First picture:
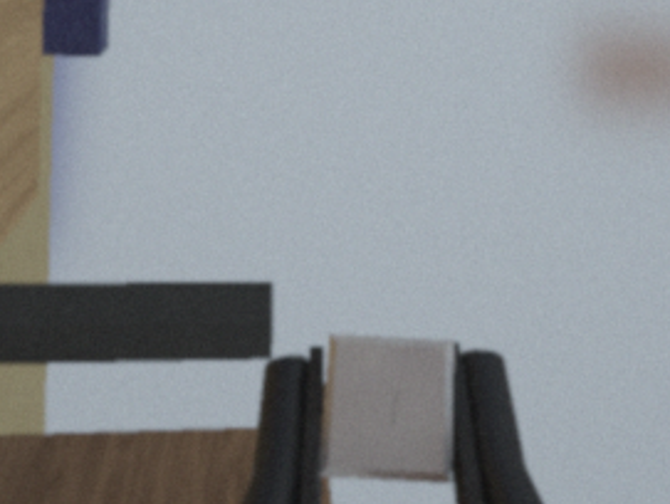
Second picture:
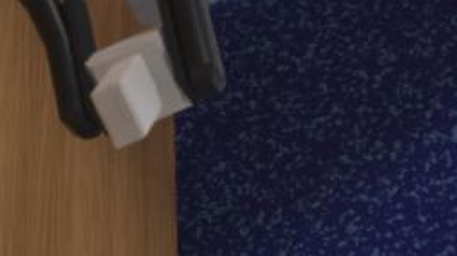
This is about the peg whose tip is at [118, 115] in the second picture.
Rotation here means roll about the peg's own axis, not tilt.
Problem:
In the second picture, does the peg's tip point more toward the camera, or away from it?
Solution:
toward
